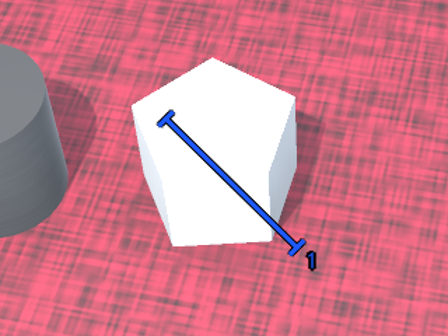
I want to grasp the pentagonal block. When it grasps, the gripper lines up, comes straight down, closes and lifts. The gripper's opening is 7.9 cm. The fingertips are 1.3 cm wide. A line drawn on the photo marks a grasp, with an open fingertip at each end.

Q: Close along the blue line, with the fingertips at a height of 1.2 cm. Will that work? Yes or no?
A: Yes
